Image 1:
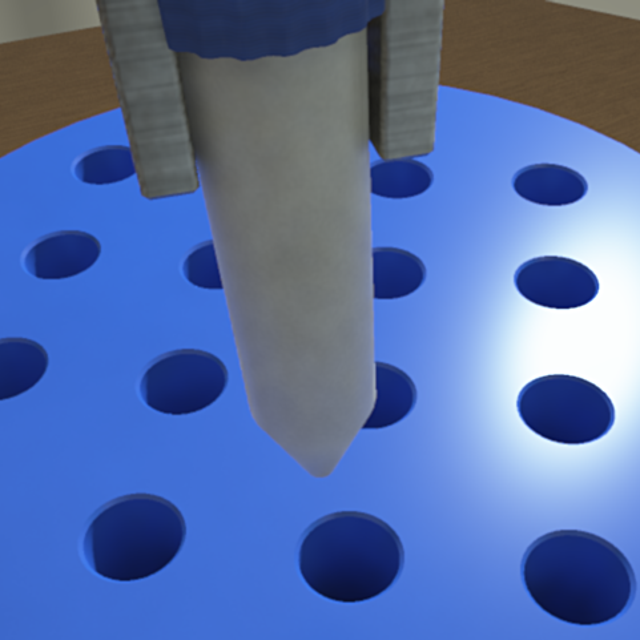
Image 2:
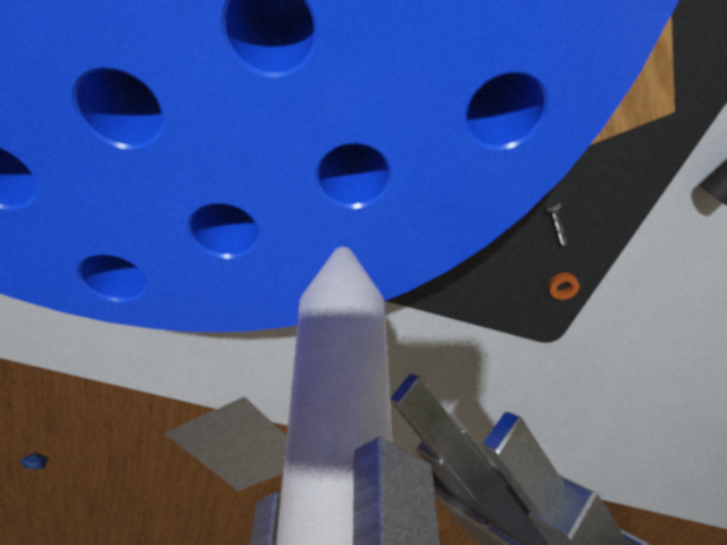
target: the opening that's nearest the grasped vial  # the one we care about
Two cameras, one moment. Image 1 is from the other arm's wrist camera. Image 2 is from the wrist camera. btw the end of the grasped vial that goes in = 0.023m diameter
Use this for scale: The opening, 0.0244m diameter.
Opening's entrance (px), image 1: (349, 555)
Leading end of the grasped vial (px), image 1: (320, 466)
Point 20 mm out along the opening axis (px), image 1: (348, 506)
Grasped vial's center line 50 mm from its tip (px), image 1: (295, 261)
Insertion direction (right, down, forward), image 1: [0.03, 0.59, 0.81]
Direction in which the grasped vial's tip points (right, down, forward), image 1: [0.07, 0.58, 0.81]
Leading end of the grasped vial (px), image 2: (343, 254)
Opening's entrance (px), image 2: (353, 177)
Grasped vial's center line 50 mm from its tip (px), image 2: (340, 404)
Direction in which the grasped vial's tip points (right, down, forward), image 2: [-0.01, -0.72, 0.70]
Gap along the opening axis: 35.1 mm
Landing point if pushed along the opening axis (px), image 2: (341, 186)
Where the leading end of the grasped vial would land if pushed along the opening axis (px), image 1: (325, 559)

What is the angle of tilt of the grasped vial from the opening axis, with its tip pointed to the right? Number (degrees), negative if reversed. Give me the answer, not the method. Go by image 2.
2

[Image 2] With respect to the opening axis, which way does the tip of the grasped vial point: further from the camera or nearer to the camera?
Nearer

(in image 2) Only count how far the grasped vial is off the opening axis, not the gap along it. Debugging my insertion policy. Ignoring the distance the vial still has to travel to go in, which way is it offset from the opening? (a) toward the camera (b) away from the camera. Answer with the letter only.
b

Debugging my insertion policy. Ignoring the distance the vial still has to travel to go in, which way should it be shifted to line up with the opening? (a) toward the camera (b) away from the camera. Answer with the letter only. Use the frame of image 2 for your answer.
a
